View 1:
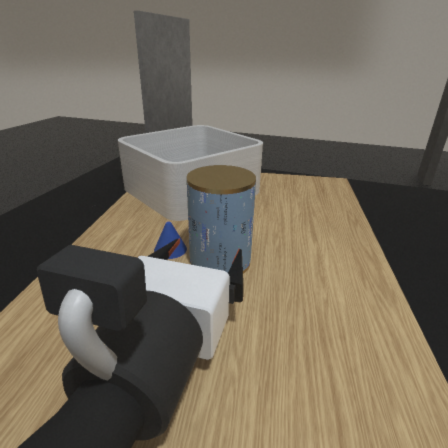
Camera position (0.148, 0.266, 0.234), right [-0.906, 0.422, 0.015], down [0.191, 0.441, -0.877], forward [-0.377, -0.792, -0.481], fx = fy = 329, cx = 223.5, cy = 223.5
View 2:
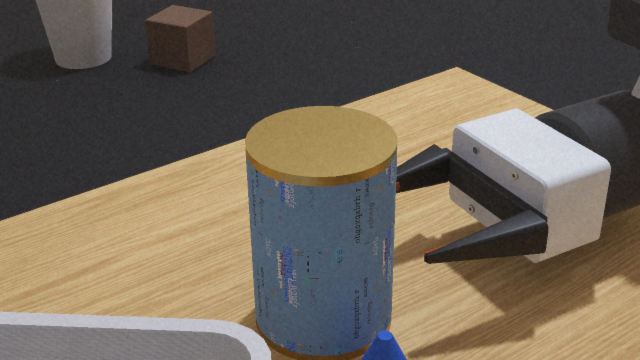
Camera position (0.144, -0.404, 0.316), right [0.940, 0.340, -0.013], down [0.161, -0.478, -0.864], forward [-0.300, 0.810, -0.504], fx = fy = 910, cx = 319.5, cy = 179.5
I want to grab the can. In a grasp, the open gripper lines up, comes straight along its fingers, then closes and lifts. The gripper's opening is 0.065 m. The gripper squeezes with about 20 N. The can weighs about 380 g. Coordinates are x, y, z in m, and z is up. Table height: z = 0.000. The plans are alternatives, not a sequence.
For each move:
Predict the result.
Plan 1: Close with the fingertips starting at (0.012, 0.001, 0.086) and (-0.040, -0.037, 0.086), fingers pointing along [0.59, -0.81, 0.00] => A finger catches its edge, and pushes it aside.
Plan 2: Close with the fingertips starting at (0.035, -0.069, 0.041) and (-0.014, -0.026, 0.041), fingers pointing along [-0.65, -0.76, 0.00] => A finger hits the can on the way in.
